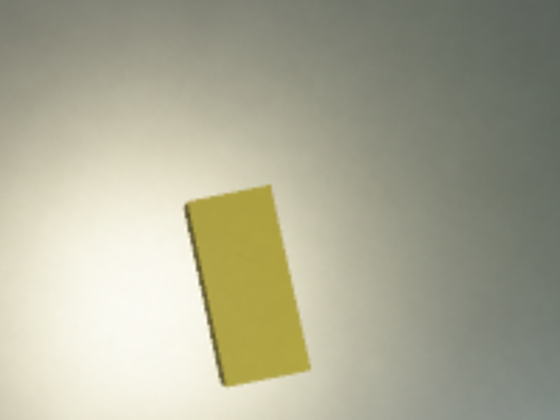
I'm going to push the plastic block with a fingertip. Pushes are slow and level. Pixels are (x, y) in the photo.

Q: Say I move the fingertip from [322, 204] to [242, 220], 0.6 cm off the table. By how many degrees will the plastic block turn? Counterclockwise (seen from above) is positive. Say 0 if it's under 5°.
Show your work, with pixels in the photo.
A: In the photo, it goes mostly left.
The center of mass is at [245, 286].
The push's line passes above the center of mass.
Pushing left, above the center of mass, turns it counterclockwise.
Answer: 23
